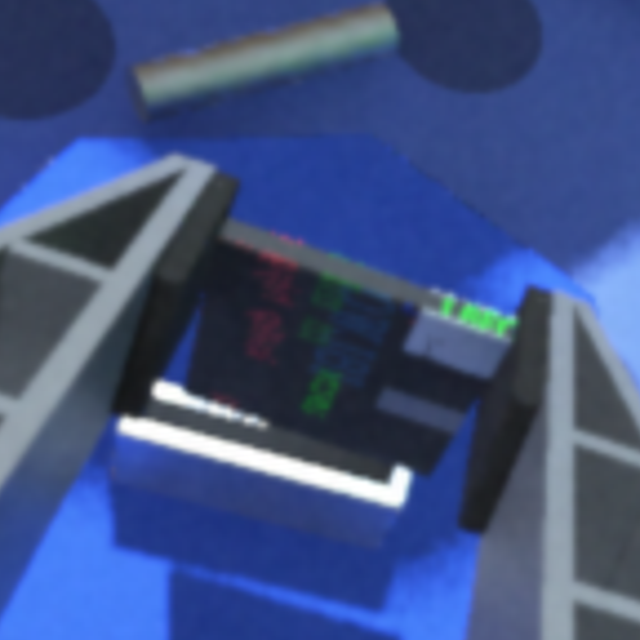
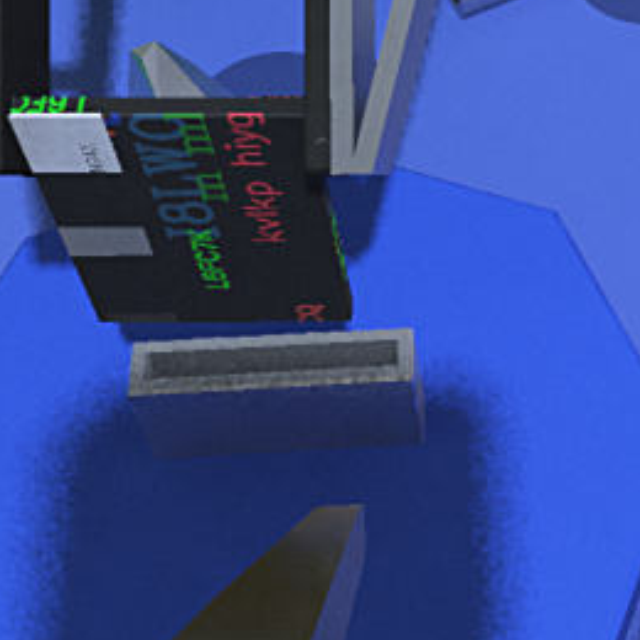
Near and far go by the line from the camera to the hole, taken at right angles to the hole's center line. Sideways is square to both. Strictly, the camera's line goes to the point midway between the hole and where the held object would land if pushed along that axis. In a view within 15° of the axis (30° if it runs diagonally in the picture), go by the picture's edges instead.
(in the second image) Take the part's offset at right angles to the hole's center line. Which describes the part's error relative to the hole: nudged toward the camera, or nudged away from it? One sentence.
It's nudged away from the camera.
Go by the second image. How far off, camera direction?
1.6 mm too far from the camera.
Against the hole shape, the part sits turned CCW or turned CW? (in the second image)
CW
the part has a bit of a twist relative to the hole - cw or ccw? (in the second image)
cw
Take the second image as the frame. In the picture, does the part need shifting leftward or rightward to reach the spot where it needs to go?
It needs shifting rightward.
